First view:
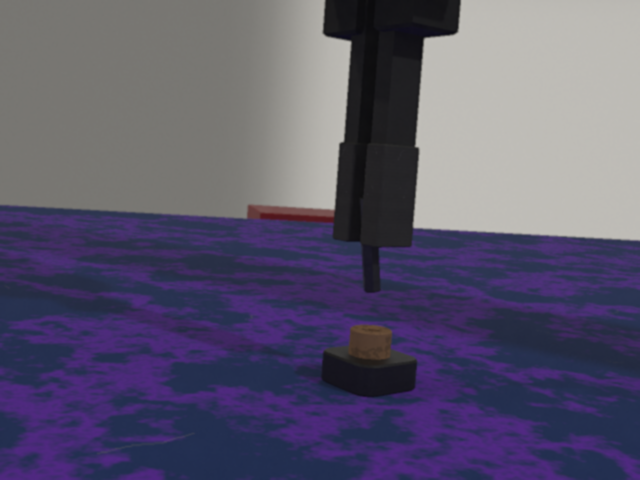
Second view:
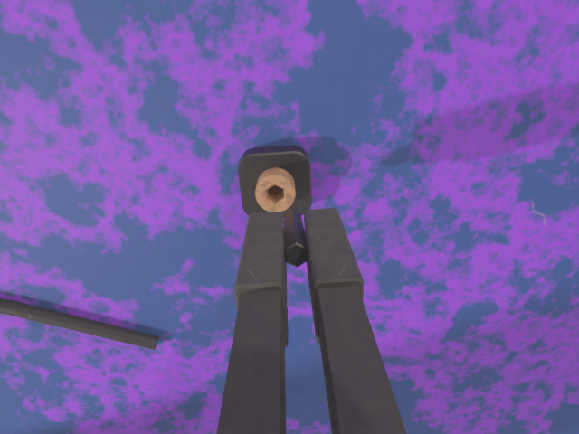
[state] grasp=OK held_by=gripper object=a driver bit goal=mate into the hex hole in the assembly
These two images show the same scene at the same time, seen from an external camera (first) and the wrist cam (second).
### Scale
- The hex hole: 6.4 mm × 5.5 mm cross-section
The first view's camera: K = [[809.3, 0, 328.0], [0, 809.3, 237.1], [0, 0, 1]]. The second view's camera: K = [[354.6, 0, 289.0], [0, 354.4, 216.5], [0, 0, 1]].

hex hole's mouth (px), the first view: (371, 328)
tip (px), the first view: (372, 291)
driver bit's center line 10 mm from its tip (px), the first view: (370, 261)
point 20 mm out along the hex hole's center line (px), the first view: (376, 266)
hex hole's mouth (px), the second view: (275, 194)
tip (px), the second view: (292, 217)
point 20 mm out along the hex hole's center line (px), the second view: (274, 220)
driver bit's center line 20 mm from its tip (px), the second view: (294, 239)
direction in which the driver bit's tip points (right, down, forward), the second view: [-0.02, -0.27, 0.96]
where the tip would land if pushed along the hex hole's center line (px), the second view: (291, 203)
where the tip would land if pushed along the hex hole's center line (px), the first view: (369, 324)

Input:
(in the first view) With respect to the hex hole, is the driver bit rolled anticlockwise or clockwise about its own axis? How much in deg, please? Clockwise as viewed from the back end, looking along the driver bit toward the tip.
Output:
0°

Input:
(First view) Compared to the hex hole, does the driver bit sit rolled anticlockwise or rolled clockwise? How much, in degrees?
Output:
0°

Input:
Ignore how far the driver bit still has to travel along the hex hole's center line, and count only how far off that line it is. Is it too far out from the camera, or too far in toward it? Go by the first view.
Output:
Too far out from the camera, 6.1 mm.

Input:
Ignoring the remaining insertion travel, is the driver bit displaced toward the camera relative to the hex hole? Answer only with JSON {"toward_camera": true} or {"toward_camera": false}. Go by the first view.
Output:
{"toward_camera": false}

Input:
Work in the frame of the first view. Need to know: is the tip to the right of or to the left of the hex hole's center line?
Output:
left

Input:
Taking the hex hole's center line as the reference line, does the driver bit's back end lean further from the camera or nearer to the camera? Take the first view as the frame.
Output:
nearer

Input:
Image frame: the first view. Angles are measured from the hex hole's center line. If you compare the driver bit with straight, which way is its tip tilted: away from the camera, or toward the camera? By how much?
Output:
Away from the camera, 5 degrees

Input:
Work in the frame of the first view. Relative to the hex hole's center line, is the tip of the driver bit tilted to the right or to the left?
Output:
right

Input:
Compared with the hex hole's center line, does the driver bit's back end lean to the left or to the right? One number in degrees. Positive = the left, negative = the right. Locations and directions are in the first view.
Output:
7
